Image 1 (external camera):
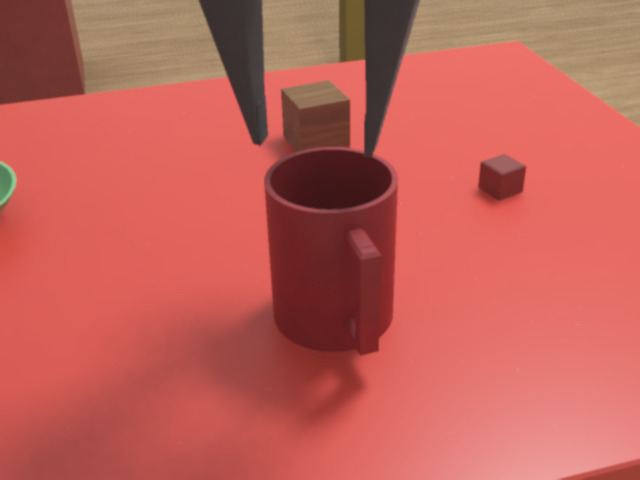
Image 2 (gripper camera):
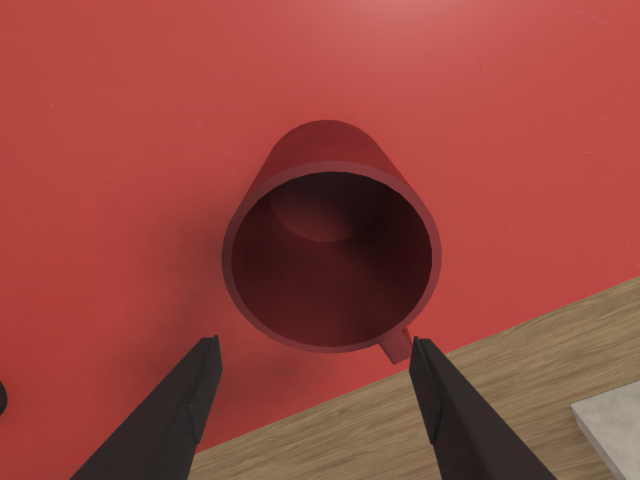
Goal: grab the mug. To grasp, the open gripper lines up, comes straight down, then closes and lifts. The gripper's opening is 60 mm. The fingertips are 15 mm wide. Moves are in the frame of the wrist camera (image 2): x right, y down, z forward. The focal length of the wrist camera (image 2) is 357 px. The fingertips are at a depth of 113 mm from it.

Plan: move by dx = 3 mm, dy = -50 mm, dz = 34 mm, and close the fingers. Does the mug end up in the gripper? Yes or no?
No

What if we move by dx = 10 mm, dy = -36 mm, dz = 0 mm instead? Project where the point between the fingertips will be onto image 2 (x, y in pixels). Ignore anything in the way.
(346, 240)

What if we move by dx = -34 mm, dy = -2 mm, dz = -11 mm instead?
(196, 358)

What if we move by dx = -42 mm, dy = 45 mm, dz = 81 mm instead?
(240, 387)

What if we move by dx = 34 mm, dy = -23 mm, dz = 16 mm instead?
(411, 276)

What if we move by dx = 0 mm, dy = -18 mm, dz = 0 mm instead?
(316, 297)

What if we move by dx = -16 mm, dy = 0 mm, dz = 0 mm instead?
(264, 353)

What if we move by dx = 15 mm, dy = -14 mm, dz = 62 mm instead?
(347, 283)
